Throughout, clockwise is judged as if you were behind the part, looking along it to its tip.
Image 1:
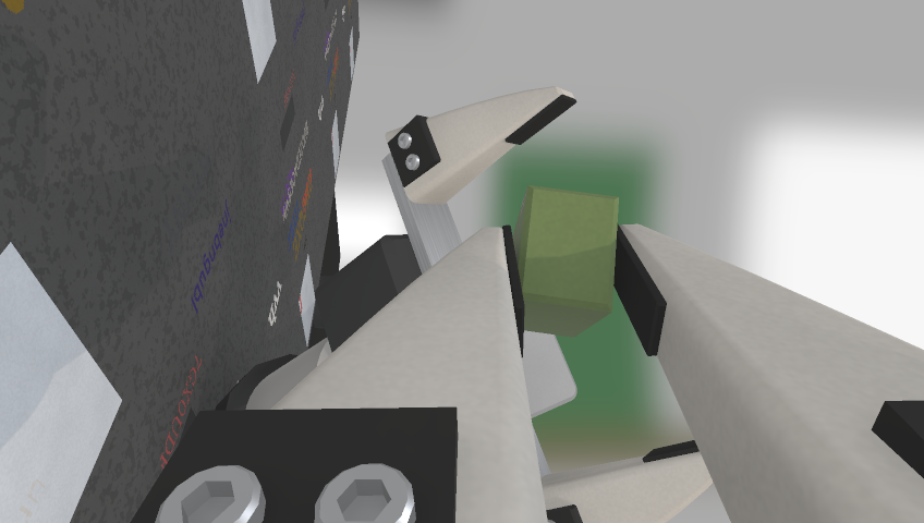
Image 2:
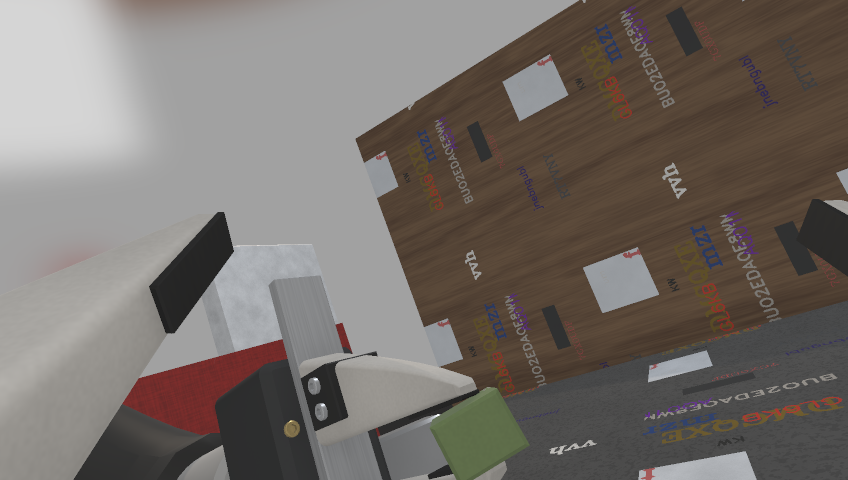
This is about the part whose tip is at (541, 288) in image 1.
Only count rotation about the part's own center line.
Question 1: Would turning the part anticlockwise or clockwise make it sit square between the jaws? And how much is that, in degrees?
9° anticlockwise

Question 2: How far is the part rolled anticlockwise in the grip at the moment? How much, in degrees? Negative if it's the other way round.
-9
